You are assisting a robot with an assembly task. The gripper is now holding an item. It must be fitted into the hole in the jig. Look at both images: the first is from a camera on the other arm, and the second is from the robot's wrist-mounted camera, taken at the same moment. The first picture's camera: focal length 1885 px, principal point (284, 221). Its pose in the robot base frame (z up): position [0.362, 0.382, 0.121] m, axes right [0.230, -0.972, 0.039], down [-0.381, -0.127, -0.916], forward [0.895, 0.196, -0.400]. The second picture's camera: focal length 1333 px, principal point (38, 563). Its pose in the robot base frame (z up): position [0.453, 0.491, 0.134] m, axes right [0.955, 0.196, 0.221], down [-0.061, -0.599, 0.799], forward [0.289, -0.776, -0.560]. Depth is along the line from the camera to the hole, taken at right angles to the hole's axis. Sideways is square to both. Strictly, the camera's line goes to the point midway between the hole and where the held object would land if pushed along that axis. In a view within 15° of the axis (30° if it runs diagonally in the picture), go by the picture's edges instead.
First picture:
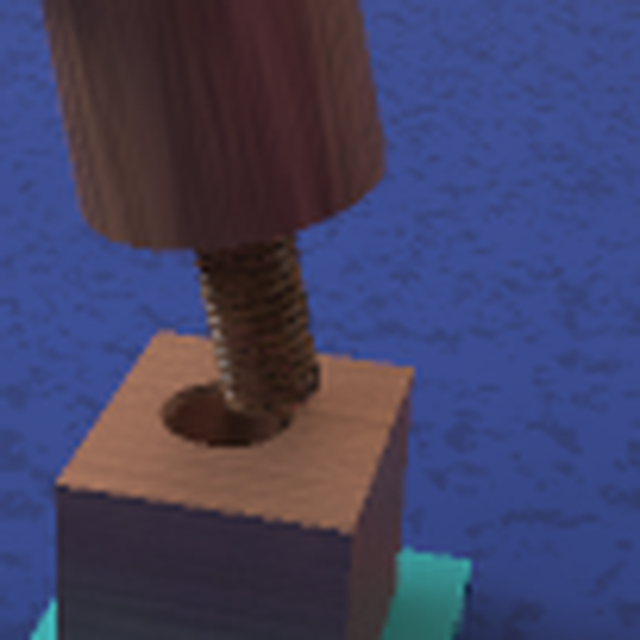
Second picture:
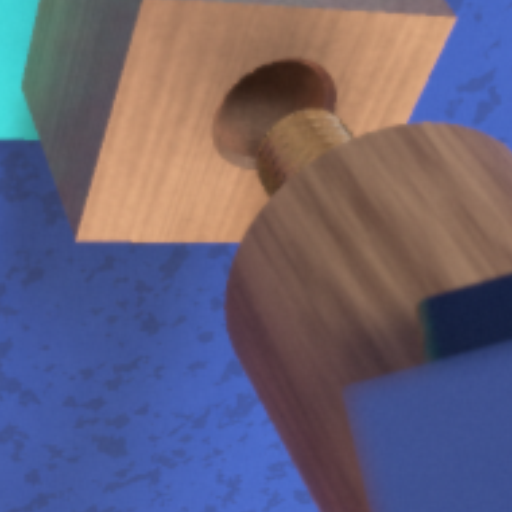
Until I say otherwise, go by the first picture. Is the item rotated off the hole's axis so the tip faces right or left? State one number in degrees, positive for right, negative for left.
+11

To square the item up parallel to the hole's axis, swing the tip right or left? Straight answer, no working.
left

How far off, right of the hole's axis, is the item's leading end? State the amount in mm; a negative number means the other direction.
+4.3

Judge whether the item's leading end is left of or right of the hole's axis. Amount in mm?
right, 4.3 mm

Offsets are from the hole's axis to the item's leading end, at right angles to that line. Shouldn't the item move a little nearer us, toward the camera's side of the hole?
Yes

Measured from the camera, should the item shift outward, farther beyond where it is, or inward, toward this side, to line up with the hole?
Inward

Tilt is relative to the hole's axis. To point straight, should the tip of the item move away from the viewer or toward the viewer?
toward
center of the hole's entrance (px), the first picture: (226, 414)
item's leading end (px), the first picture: (272, 391)
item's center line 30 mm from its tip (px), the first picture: (221, 113)
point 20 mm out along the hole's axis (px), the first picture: (232, 225)
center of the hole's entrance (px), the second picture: (274, 115)
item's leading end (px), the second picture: (302, 153)
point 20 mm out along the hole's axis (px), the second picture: (345, 252)
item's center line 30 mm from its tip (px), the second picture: (410, 319)
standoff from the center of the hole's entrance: 1.0 mm
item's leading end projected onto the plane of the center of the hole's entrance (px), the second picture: (298, 147)
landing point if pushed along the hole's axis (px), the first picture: (271, 399)
